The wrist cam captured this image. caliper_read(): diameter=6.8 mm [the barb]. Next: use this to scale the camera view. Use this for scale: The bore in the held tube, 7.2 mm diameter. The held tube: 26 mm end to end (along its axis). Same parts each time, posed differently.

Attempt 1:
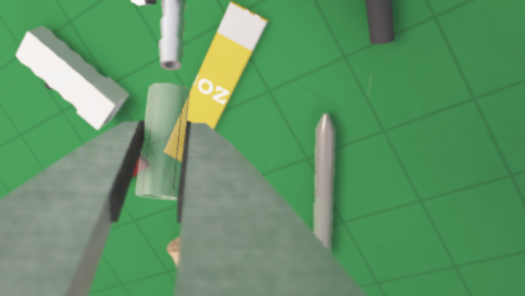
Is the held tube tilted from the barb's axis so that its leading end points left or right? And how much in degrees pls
Right, 4°
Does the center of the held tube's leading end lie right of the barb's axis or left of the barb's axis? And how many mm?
0 mm
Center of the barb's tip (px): (170, 65)
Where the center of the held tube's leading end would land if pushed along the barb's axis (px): (170, 65)
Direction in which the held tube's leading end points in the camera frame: [0.09, -0.95, 0.30]

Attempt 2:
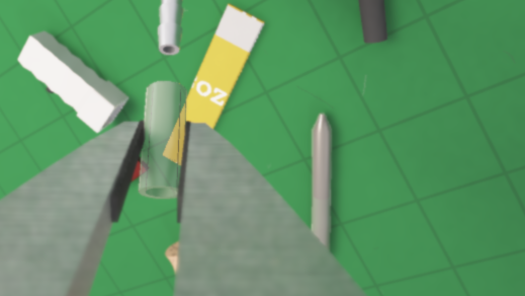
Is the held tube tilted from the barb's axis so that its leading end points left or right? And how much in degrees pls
0°
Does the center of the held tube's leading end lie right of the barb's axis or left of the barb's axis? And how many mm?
0 mm
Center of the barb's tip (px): (169, 49)
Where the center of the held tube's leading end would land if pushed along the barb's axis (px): (169, 49)
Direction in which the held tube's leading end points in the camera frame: [0.01, -0.88, 0.47]

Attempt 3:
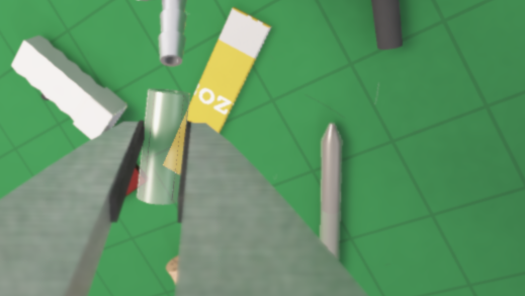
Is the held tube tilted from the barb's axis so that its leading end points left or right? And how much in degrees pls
Right, 3°
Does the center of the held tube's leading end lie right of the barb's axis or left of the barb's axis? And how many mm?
0 mm
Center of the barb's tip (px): (171, 60)
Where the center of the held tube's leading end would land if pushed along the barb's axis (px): (170, 69)
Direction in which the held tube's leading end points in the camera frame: [0.11, -0.99, -0.07]

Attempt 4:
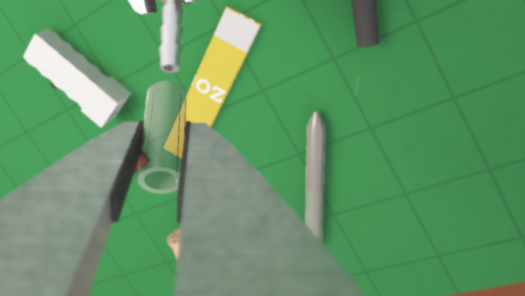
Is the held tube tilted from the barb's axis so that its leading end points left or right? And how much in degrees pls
Right, 1°
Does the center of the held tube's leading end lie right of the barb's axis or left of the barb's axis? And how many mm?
0 mm
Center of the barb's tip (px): (169, 68)
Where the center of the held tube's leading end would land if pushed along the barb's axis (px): (169, 54)
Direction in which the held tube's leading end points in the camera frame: [-0.01, -0.72, 0.69]

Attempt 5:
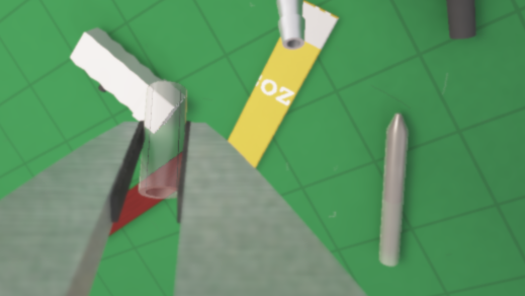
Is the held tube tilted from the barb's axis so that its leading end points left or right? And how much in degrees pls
0°
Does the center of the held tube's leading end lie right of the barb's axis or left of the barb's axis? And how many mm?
Left, 31 mm
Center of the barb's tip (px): (293, 43)
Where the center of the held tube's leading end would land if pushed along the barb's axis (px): (168, 63)
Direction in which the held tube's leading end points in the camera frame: [0.01, -0.88, 0.47]

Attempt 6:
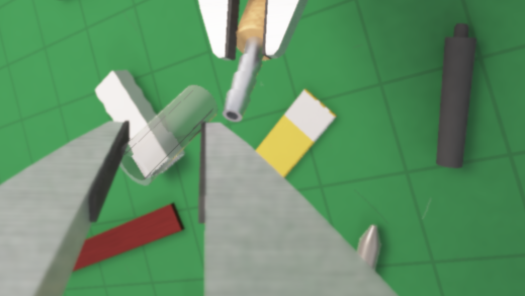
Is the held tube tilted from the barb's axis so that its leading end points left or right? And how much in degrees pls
Right, 19°
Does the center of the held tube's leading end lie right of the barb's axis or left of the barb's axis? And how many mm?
Left, 9 mm
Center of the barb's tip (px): (232, 115)
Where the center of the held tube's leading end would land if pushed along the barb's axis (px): (204, 95)
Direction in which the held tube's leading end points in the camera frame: [0.57, -0.56, 0.60]

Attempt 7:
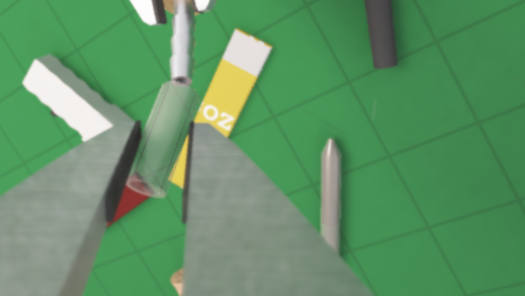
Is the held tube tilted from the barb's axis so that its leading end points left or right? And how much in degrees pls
Right, 16°
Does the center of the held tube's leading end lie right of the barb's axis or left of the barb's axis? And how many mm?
0 mm
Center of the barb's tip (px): (181, 81)
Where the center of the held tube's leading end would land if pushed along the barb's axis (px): (181, 78)
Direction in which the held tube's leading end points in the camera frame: [0.28, -0.83, 0.49]

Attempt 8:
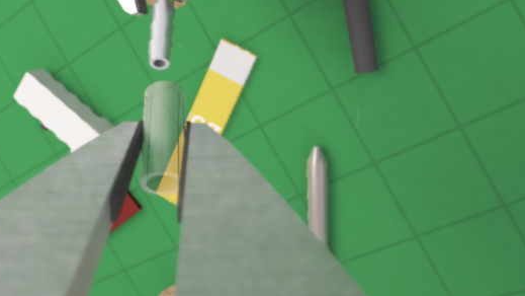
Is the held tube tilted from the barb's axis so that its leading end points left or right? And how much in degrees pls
Left, 2°
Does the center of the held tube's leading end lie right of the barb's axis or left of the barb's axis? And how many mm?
Right, 2 mm
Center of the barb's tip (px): (159, 63)
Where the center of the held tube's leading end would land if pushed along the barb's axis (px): (167, 63)
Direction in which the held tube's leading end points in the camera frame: [-0.04, -0.76, 0.65]
